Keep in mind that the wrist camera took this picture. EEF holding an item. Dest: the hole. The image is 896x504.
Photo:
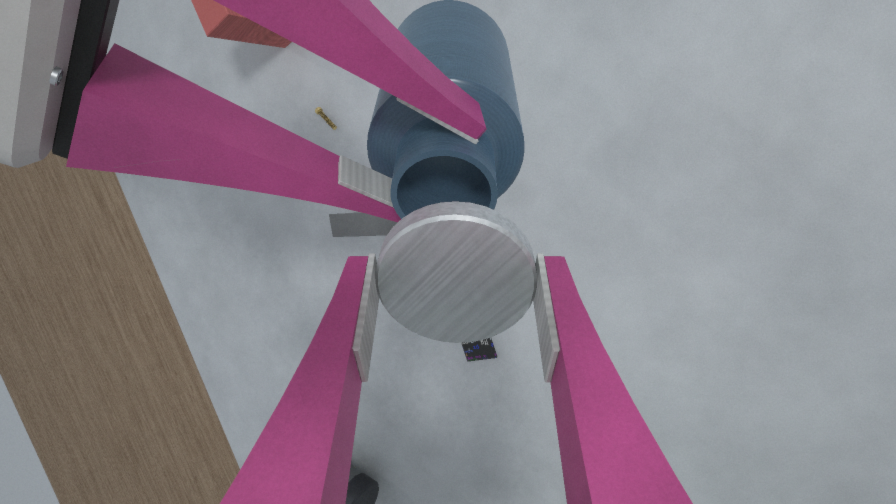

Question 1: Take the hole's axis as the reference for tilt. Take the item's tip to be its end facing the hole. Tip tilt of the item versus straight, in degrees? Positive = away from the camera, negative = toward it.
+8°
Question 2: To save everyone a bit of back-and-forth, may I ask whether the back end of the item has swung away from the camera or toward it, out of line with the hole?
Toward
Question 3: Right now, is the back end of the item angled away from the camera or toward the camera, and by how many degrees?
Toward the camera, 8 degrees
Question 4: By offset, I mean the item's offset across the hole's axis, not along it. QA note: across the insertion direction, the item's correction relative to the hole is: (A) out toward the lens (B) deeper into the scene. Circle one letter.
B
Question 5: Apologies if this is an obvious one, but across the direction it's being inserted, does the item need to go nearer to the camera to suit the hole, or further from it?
further
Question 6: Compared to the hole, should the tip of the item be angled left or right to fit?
Left.
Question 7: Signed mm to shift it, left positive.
5.2 mm
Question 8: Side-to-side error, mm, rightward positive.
5.2 mm
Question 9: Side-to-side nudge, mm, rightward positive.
-5.2 mm
